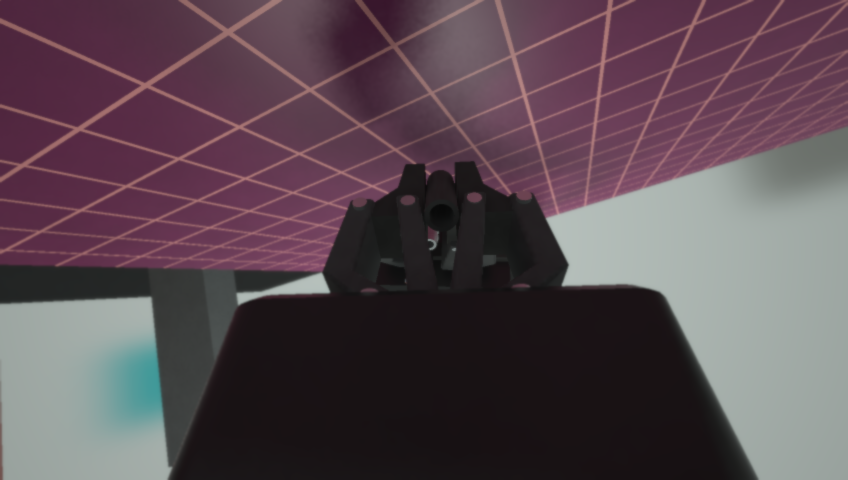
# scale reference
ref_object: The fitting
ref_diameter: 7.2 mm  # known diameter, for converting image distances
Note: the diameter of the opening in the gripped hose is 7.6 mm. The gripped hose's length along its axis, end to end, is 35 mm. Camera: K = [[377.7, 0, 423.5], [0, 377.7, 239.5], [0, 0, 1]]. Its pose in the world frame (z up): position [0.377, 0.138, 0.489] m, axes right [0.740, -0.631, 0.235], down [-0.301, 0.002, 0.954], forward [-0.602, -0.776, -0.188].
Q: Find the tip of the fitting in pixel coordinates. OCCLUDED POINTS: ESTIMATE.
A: (429, 244)

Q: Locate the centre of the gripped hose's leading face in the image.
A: (440, 182)

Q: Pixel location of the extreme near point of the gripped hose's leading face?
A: (441, 169)

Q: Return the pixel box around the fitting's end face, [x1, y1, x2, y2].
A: [423, 239, 436, 249]

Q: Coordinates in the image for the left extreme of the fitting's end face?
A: (423, 243)

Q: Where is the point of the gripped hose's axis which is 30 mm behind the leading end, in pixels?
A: (441, 209)

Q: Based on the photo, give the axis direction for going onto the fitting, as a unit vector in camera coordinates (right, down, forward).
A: [0.08, -0.55, 0.83]

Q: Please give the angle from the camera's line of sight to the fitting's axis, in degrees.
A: 35°

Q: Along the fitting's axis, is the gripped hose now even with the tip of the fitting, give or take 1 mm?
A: yes

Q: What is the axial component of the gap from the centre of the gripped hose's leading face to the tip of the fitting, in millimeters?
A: 1.0 mm

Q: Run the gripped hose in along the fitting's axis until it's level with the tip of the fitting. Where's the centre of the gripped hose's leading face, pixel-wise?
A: (440, 181)

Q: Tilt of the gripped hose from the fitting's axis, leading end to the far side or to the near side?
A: far side

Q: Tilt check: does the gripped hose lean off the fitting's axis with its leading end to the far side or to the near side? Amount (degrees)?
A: far side, 9°

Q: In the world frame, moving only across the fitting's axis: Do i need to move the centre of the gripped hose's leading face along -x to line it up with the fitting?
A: yes

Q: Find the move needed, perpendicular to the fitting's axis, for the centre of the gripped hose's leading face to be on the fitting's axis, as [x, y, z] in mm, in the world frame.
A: [-20.3, -10.4, 19.2]

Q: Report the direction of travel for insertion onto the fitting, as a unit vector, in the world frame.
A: [-0.27, -0.69, -0.66]

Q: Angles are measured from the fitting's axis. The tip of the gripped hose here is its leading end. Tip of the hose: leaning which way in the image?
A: Left

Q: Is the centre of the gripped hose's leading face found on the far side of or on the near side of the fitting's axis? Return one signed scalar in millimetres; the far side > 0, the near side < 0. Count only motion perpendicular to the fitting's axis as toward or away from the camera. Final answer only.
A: -29.8

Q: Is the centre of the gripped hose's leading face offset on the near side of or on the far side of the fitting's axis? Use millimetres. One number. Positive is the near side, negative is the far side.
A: 29.8
